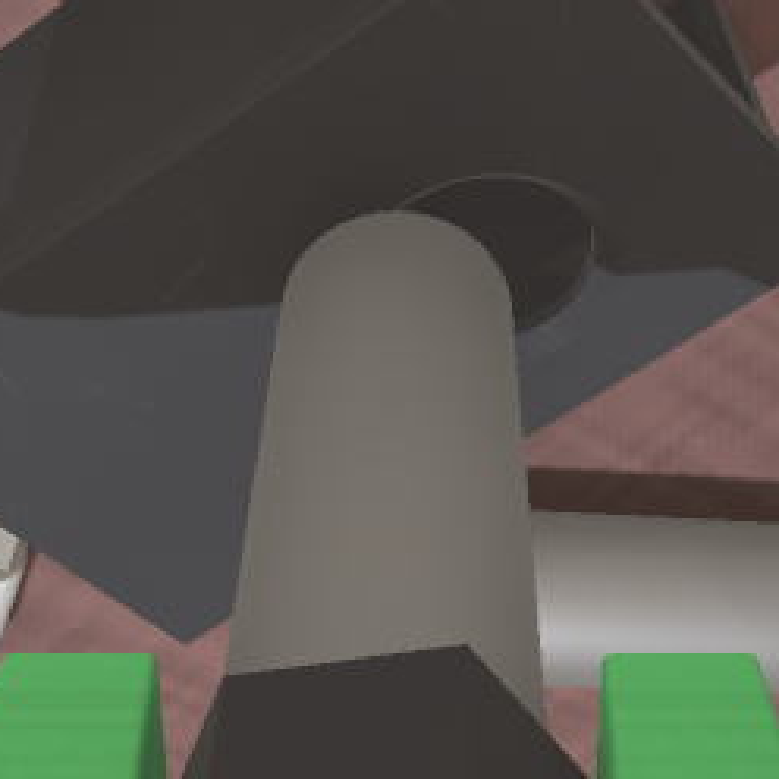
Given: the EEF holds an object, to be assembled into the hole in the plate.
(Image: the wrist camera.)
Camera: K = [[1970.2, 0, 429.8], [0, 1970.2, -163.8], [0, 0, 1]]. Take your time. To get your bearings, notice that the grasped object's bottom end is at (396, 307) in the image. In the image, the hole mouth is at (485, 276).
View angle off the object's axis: 27°
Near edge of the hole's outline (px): (473, 193)
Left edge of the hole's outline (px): (372, 295)
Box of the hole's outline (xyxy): [371, 191, 598, 356]
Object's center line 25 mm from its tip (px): (391, 460)
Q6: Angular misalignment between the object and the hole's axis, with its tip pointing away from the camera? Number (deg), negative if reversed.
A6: 19
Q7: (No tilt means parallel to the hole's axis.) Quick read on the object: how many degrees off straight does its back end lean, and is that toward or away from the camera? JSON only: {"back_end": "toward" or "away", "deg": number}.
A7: {"back_end": "toward", "deg": 19}
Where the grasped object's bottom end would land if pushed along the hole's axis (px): (393, 283)
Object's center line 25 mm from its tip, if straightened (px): (428, 540)
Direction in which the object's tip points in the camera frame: [0.00, -0.24, 0.97]
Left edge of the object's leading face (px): (306, 320)
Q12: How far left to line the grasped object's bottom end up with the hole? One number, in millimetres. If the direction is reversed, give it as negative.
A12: -8
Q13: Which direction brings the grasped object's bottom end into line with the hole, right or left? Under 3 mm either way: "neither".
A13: Right
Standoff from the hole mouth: 3 mm
